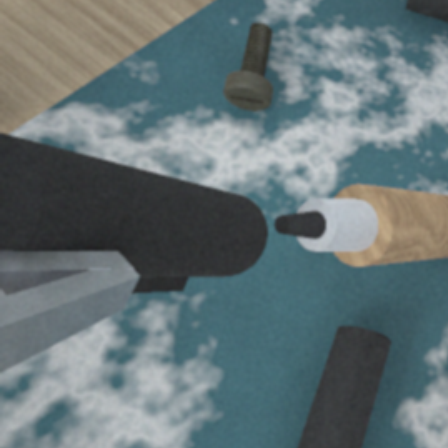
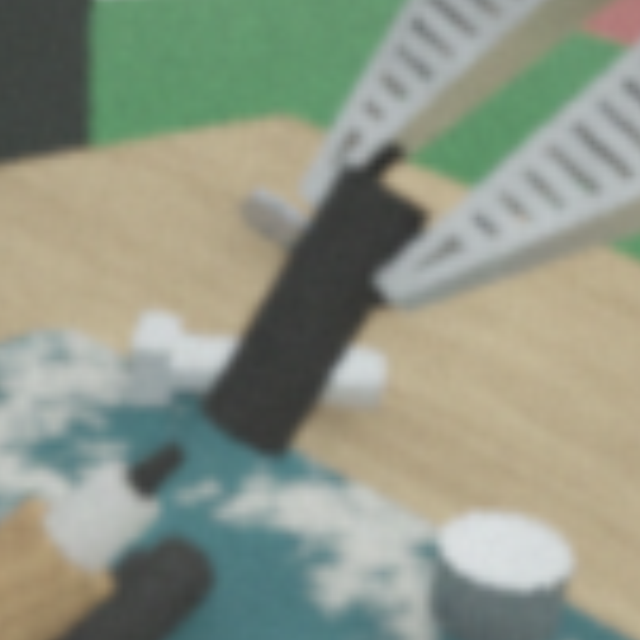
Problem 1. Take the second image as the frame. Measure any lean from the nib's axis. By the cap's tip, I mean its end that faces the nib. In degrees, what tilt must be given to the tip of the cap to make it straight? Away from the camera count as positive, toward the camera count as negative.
-5°
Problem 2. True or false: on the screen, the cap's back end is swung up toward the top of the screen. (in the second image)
True
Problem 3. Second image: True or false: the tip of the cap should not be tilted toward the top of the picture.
False
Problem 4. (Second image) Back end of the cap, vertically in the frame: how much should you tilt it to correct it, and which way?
18°, down
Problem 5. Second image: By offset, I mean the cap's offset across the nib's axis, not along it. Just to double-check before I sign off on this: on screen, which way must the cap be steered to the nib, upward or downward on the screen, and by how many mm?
Upward, 4.5 mm
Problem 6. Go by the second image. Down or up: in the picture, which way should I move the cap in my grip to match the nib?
up
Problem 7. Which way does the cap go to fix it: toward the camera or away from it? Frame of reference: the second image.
Toward the camera, 2.0 mm.
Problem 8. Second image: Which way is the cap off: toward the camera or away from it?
Away from the camera, 2.0 mm.
